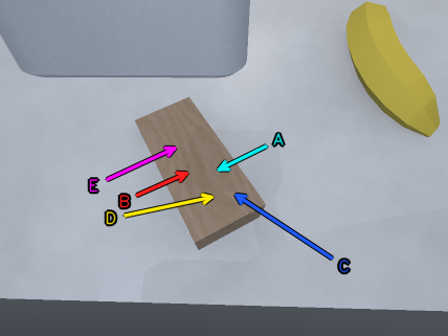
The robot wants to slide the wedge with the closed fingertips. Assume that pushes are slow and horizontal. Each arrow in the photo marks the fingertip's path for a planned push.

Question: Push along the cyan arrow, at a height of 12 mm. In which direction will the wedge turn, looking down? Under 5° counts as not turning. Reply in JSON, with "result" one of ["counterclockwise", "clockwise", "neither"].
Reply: {"result": "neither"}
